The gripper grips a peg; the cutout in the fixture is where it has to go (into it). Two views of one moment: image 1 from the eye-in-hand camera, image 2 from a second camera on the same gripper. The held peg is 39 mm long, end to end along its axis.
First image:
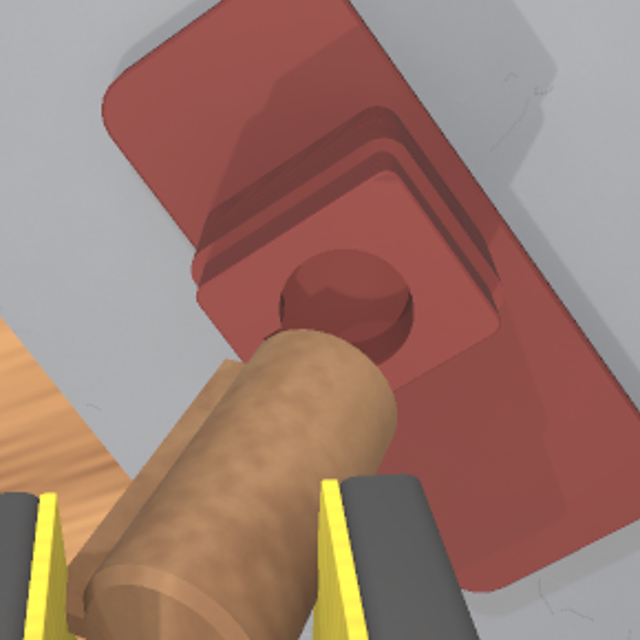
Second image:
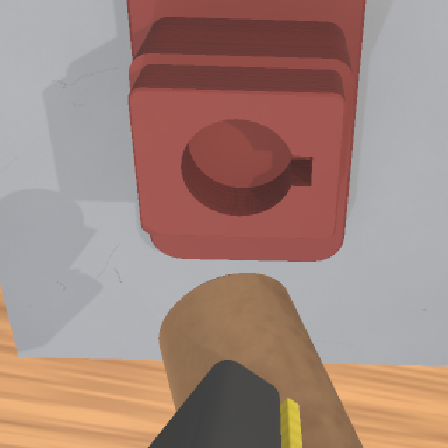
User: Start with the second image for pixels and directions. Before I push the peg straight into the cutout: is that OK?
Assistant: Not yet. Swing the peg's rear end 21° left and 3° towards the camera, pivoting on its tip. Turn it 34° counterclockwise, as seen from its rear end. Move the peg 0.09 cm left and 0.48 cm towards the camera. Then push it straight in.
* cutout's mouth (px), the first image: x=346, y=311
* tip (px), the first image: x=324, y=391
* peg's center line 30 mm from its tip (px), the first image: x=211, y=583
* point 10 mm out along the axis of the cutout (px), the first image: x=347, y=343
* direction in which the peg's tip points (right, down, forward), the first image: [0.45, -0.36, 0.82]
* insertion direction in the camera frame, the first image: [0.12, -0.25, 0.96]
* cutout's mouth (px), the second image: x=237, y=169
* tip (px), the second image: x=224, y=317
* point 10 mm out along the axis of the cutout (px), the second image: x=233, y=203
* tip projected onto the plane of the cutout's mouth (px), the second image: x=240, y=193
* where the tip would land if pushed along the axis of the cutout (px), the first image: x=324, y=286
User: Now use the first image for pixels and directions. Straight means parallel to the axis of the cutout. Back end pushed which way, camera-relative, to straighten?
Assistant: Toward the camera.
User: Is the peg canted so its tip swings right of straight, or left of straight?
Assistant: Right
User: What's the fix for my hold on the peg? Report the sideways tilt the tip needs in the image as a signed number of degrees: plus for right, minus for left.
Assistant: -20°
